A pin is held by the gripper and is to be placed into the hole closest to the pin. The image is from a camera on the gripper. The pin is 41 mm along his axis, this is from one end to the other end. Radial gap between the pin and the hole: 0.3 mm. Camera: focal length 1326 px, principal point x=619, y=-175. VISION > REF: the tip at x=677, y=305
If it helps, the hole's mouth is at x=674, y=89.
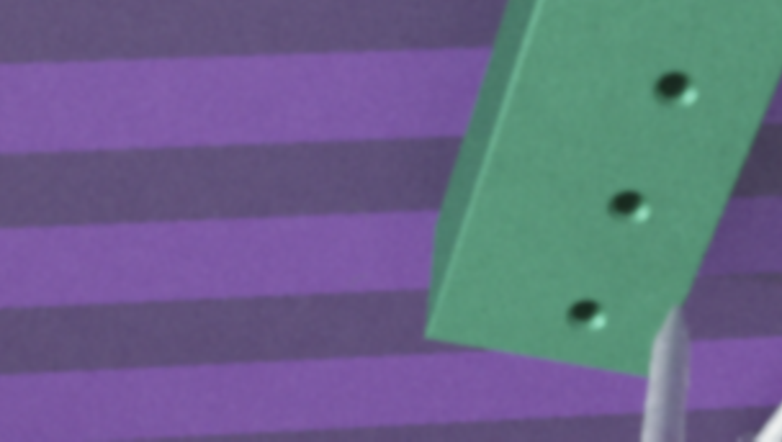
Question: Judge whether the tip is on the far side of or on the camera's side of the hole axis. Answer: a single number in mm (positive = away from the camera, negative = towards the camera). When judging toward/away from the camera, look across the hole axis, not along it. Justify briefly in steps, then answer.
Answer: Tip at x=677, y=305, hole at x=674, y=89
Gap along the axis ≈ 35.2 mm
Pushed straight in, it lands at x=642, y=69
Its miss has a component of 24.7 px towards the camera
Scale that way ≈ 7.47 px/mm
Offset = 24.7 / 7.47 = 3.3 mm
Answer: -3.3
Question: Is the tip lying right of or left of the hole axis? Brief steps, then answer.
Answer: Tip at x=677, y=305, hole at x=674, y=89
Gap along the axis ≈ 35.2 mm
Pushed straight in, it lands at x=642, y=69
Its miss has a component of 28.7 px left
Scale that way ≈ 9.02 px/mm
Offset = 28.7 / 9.02 = 3.2 mm
Answer: left
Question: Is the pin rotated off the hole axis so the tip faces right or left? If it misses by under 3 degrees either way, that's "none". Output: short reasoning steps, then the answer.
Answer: Tip at x=677, y=305
10 mm back along its center line: x=667, y=399
If it were straight, that would be at x=691, y=399
The difference has a component of 23.8 px left
At about 12.6 px/mm, that's 23.8 / 12.6 = 1.9 mm
Its rear end leans asin(1.9 / 10) = 11° that way, so its tip points right
Answer: right
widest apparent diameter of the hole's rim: 33 px
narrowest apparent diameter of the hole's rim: 27 px
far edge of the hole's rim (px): x=677, y=102
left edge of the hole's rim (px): x=658, y=92
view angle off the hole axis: 36 degrees
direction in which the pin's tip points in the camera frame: [0.12, -0.42, 0.90]
